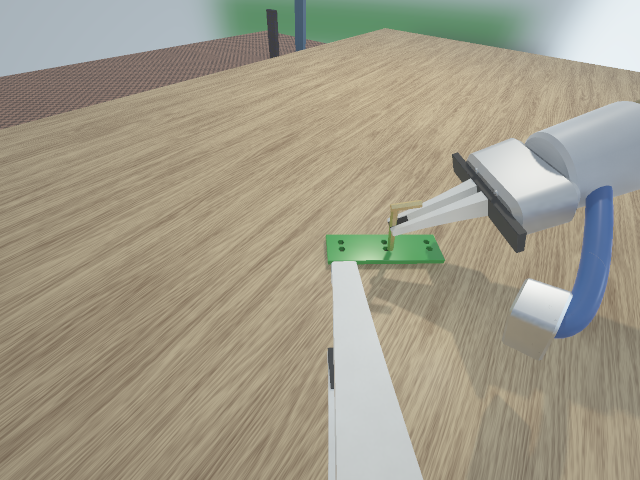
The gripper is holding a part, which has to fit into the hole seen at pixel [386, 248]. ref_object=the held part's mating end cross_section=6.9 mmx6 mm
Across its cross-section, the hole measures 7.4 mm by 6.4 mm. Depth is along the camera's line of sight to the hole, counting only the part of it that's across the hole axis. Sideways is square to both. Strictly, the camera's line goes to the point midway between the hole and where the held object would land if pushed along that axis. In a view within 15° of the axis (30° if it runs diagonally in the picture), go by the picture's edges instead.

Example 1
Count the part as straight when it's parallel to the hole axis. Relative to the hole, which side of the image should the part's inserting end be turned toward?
Left
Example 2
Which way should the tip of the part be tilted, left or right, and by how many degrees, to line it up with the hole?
Left, 7 degrees
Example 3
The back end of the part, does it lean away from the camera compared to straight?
No
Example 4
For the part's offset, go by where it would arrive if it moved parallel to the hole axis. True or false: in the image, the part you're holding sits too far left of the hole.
False
